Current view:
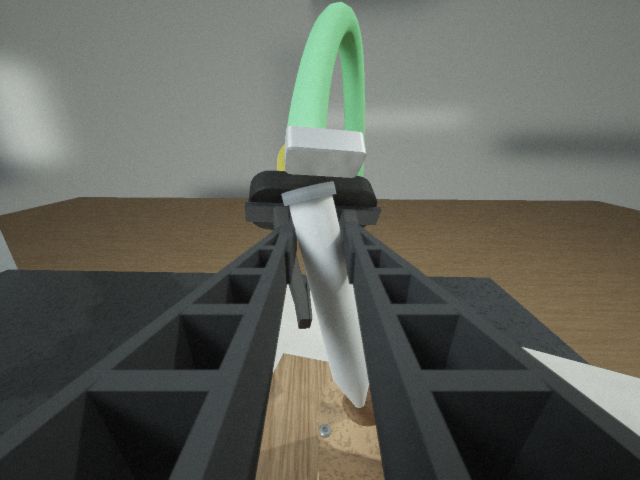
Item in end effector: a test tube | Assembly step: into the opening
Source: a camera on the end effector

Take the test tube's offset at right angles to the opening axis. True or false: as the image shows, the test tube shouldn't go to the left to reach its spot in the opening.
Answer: True
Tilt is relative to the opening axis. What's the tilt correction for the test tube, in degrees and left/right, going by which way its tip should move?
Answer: 15.7° left
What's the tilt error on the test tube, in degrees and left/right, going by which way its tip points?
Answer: 15.7° right
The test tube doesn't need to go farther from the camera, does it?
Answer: Yes, it does.
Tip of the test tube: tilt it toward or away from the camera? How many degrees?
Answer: Away, 9.2°
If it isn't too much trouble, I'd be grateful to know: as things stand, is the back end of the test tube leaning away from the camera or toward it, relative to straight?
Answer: Away
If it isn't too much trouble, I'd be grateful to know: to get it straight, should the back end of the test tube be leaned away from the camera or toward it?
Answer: Toward
